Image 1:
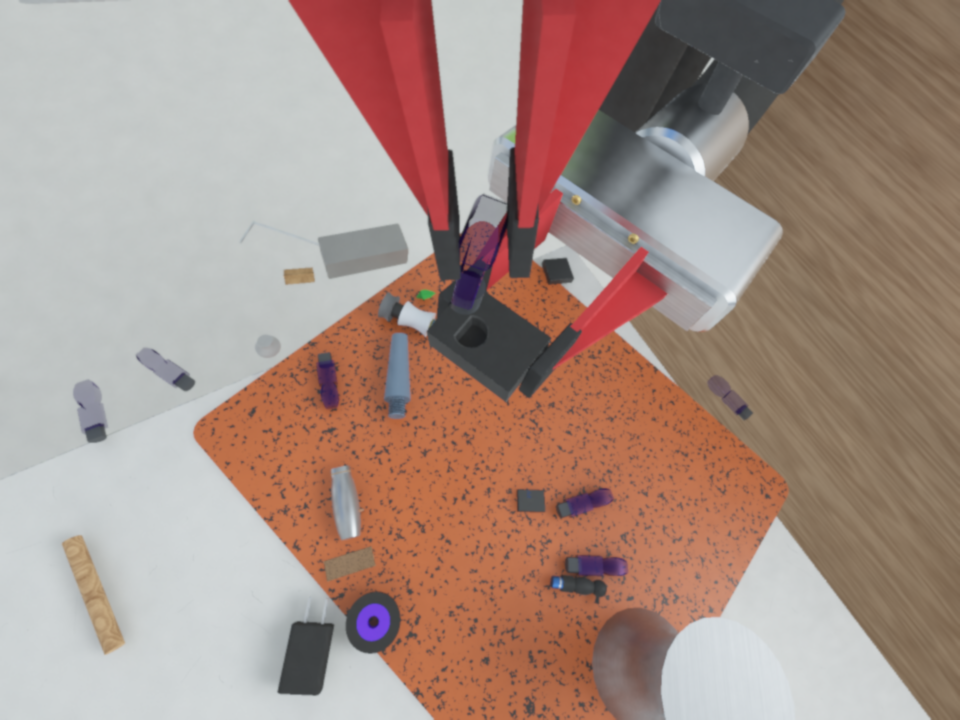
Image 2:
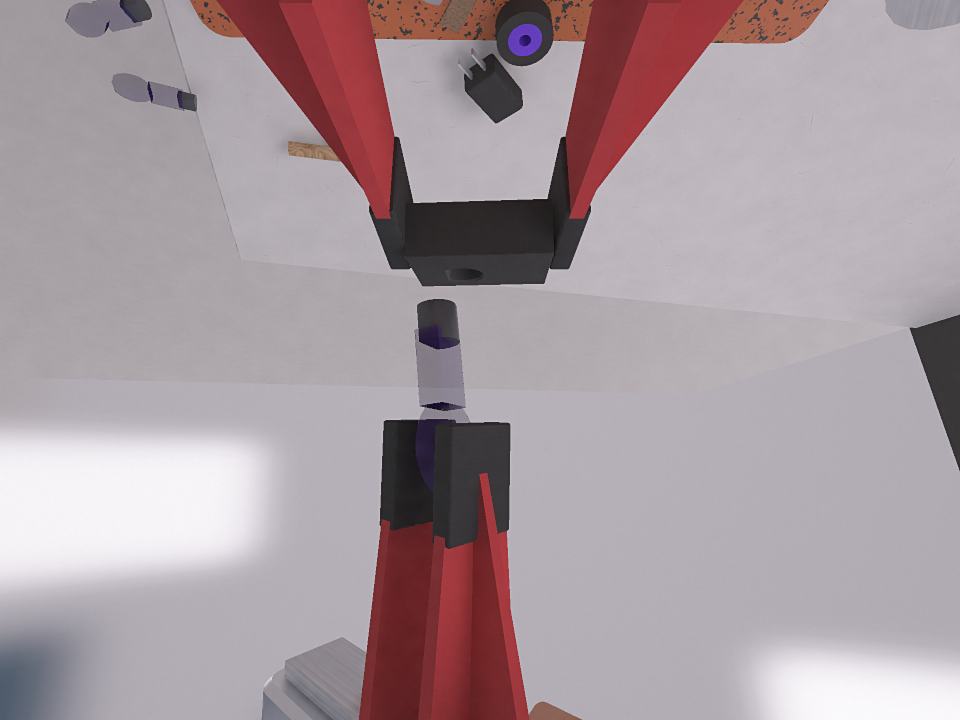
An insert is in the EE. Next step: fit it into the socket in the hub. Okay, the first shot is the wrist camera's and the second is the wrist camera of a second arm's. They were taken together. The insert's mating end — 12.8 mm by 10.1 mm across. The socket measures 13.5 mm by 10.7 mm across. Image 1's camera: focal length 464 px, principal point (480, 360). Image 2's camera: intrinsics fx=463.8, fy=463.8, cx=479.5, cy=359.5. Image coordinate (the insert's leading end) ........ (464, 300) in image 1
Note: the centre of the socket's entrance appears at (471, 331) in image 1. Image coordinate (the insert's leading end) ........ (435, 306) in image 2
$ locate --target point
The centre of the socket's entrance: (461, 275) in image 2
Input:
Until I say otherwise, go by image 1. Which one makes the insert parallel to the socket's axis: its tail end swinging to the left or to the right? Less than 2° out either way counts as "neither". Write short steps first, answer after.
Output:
Tip at (464, 300)
50 mm back along its center line: (487, 219)
If it were straight, that would be at (462, 222)
The difference has a component of 25.1 px to the right
At about 3.46 px/mm, that's 25.1 / 3.46 = 7.3 mm
Its tail end leans asin(7.3 / 50) = 8° that way, so its tip points to the left
Final answer: left

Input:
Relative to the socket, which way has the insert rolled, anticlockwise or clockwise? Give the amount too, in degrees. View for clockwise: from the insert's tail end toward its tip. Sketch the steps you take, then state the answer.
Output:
Across its tip, its midline runs from (452, 296) to (475, 304)
Matched to the socket, that would run from (454, 293) to (473, 307)
So it's rolled about 20° anticlockwise
Final answer: 20° anticlockwise

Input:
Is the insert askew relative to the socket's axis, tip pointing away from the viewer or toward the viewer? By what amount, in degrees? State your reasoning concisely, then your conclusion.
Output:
If it were straight, the insert would be seen about 26° from end-on
It's seen about 29° from end-on
Its tail end leans 29 - 26 = 3° away from the viewer, so its tip points toward the viewer
Final answer: 3° toward

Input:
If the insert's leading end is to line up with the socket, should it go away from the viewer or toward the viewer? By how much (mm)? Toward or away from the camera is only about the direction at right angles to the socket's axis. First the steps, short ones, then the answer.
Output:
Image 1: tip at (464, 300), socket at (471, 331)
Image 2: tip at (435, 306), socket at (461, 275)
Let g be the gap along the axis, d the offset away from image 1's camera, and s the offset to the right in image 1
s ≈ -2.9 mm
In image 1 it looks 12.1 mm out along the axis: 0.38 g + 0.92 d + 0.02 s = 12.1
In image 2 it looks 9.3 mm out along the axis: 0.95 g - 0.22 d - 0.21 s = 9.3
Solving: g = 11.1 mm, d = 8.6 mm
Final answer: 8.6 mm toward
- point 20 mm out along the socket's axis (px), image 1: (471, 310)
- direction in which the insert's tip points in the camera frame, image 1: [-0.17, 0.36, 0.92]
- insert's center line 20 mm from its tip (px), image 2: (440, 369)
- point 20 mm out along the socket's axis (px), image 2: (461, 337)
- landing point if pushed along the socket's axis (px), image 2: (435, 271)
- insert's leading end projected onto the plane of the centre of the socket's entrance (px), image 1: (464, 312)

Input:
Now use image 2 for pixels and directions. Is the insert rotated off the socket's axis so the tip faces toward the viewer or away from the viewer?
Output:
away

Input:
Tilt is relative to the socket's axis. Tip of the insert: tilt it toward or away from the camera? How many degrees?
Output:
Toward, 7°
